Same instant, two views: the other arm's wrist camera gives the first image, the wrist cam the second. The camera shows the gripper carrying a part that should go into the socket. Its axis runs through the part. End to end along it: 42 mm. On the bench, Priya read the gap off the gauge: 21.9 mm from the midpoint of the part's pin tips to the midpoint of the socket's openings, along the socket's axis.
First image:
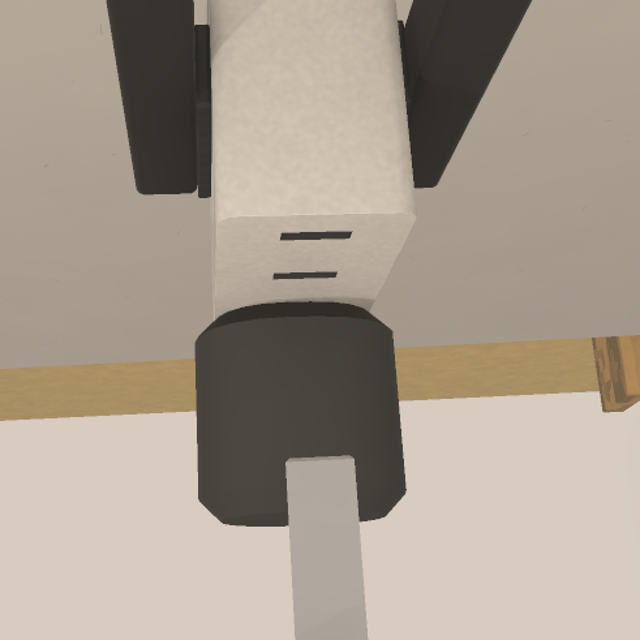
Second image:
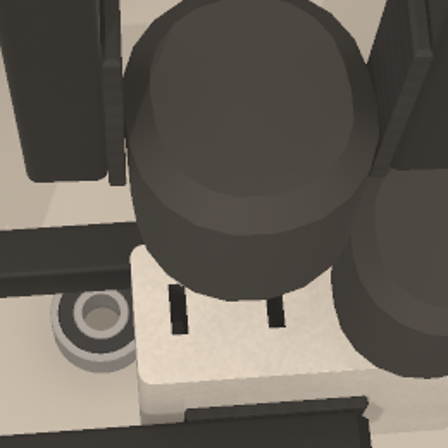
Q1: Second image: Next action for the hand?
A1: Roll the part 6° clockwise, as seen from its back end. Then push it straight in.

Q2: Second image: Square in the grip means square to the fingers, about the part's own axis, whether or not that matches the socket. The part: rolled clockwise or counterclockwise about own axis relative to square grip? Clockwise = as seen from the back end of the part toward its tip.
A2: counterclockwise

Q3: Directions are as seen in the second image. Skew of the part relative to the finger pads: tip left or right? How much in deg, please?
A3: right, 1°
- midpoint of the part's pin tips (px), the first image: (320, 468)
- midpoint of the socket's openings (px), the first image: (310, 256)
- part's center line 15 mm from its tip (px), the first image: (330, 630)
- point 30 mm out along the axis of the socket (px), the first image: (328, 553)
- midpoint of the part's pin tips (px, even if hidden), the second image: (235, 251)
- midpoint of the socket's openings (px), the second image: (226, 305)
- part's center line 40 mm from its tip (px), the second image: (250, 103)
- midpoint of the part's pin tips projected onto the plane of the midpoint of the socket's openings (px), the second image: (226, 307)
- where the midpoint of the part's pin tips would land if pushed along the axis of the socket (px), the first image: (307, 256)
